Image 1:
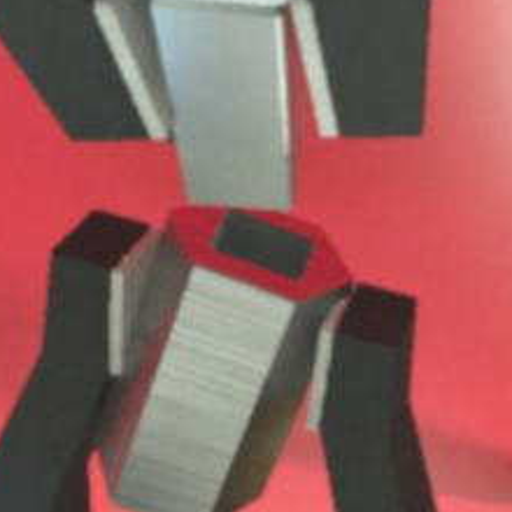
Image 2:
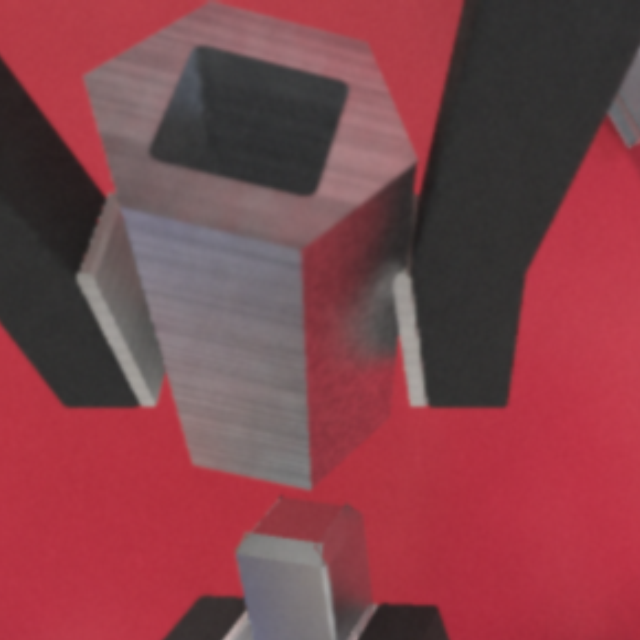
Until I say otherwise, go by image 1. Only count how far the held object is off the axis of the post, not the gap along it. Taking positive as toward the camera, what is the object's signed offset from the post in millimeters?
-1.1 mm

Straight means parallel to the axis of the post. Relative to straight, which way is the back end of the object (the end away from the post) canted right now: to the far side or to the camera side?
Camera side

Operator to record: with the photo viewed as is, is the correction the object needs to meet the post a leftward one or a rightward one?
Leftward

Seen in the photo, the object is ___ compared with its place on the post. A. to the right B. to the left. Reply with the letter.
A

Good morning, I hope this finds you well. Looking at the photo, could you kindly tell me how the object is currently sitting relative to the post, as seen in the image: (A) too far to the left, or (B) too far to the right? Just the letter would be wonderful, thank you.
B

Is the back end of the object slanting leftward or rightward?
It slants leftward.
